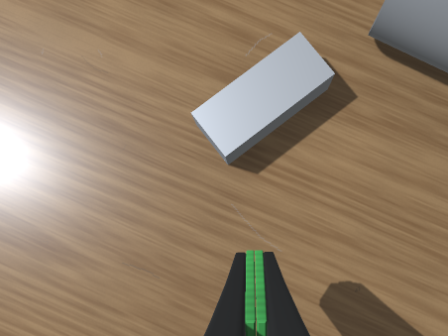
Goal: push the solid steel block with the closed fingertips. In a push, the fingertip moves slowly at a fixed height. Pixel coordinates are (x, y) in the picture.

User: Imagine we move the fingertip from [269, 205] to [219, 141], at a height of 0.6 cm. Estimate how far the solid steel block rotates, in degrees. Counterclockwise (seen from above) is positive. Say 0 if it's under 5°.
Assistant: -21

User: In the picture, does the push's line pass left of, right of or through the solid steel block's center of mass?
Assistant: Left of it

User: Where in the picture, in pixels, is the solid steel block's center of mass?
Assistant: [262, 100]

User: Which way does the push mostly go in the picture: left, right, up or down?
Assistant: up
